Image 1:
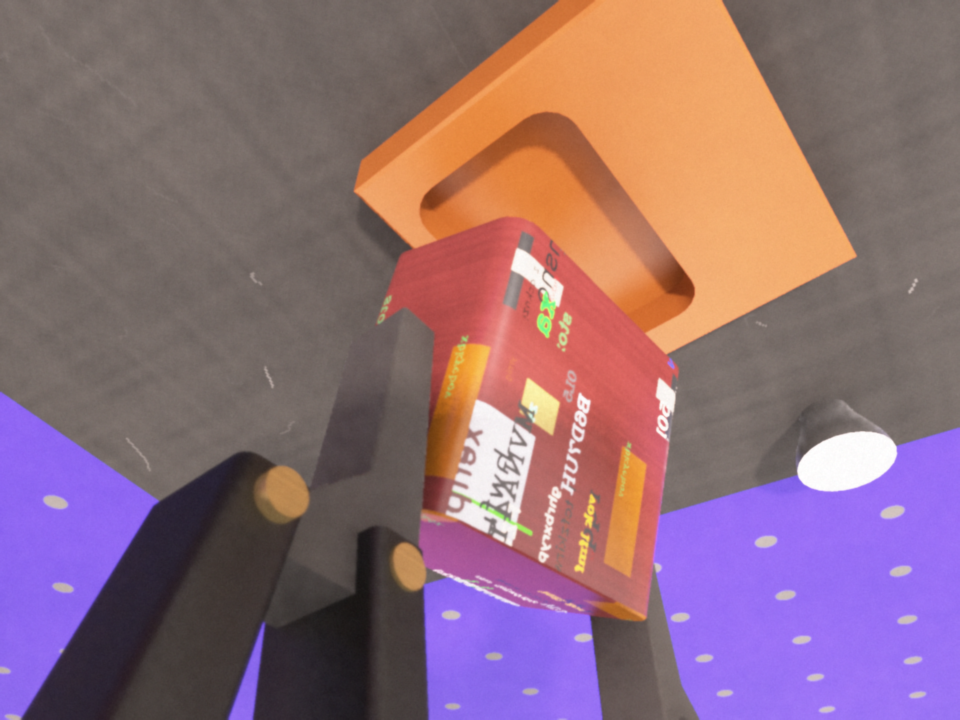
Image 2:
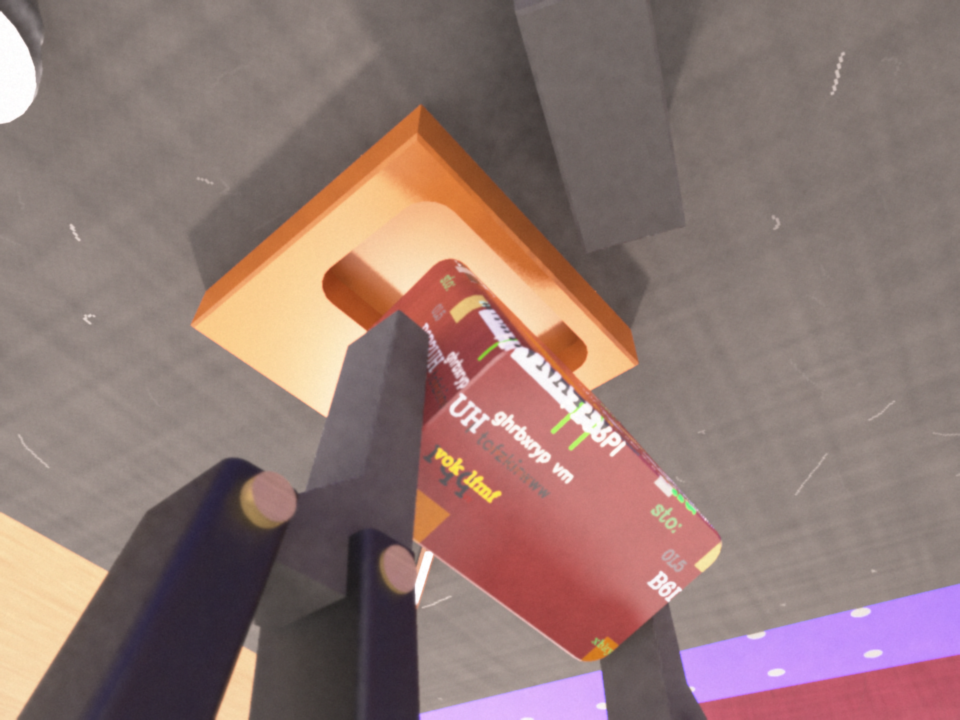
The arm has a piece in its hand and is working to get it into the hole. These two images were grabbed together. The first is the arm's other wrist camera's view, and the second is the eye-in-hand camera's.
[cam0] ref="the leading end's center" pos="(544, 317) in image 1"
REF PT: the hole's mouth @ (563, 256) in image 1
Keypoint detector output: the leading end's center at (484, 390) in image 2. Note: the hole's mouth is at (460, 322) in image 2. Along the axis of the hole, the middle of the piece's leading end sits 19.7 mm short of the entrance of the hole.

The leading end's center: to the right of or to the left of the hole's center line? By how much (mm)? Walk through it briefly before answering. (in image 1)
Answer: Leading end at (544, 317), hole at (563, 256)
Gap along the axis ≈ 19.7 mm
Pushed straight in, it lands at (538, 253)
Its miss has a component of 24.6 px to the left
Scale that way ≈ 5.08 px/mm
Offset = 24.6 / 5.08 = 4.8 mm
Answer: 4.8 mm left
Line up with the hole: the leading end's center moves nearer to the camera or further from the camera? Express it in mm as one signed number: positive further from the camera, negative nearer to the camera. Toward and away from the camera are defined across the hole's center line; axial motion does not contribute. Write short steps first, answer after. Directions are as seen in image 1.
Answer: Image 1: leading end at (544, 317), hole at (563, 256)
Image 2: leading end at (484, 390), hole at (460, 322)
Let g be the gap along the axis, d the offset away from image 1's camera, and s the offset to the right in image 1
s ≈ -4.9 mm
In image 1 it looks 10.0 mm out along the axis: 0.58 g + 0.81 d + 0.02 s = 10.0
In image 2 it looks 13.0 mm out along the axis: 0.64 g - 0.74 d + 0.18 s = 13.0
Solving: g = 19.8 mm, d = -1.7 mm
Answer: 1.7
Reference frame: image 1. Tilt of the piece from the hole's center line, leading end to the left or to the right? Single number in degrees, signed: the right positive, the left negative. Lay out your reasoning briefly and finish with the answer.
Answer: Leading end at (544, 317)
30 mm back along its center line: (507, 475)
If it were straight, that would be at (558, 447)
The difference has a component of 56.5 px to the left
At about 6.52 px/mm, that's 56.5 / 6.52 = 8.7 mm
Its tail end leans asin(8.7 / 30) = 17° that way, so its leading end points to the right
Answer: 17
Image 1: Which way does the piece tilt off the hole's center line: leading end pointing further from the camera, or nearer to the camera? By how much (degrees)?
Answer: 18° nearer
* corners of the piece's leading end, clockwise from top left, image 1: (389, 255), (522, 207), (687, 373), (559, 390)
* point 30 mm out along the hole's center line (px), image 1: (578, 359)
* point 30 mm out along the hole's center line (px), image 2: (457, 427)
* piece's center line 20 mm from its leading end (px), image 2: (511, 438)
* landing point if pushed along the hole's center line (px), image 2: (484, 324)
